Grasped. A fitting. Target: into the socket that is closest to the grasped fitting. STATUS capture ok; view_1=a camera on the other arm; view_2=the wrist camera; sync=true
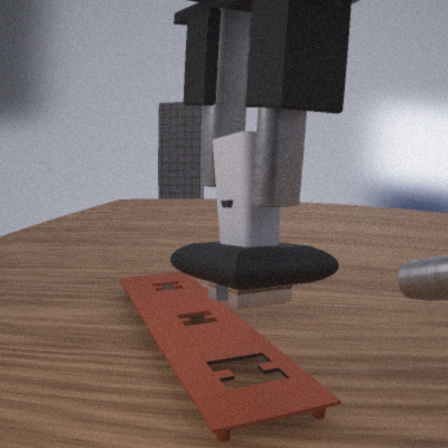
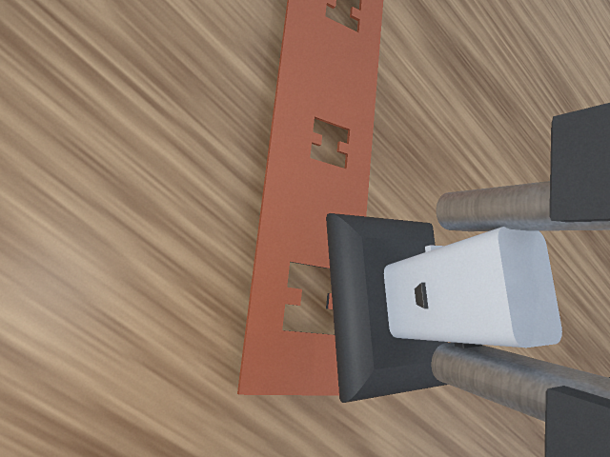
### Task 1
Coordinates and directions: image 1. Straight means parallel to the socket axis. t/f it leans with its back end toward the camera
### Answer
false
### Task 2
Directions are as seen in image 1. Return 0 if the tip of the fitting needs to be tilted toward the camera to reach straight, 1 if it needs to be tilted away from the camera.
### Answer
1
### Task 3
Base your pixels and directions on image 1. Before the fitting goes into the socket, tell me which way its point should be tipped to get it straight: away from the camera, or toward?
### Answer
Away
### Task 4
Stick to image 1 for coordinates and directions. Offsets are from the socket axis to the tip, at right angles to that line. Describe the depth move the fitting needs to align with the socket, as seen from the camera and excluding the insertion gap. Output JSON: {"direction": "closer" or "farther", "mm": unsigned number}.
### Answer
{"direction": "farther", "mm": 1.4}
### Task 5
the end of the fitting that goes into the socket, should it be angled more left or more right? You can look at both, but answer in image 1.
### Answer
left
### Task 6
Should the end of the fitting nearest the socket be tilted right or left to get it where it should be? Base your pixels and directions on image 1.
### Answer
left
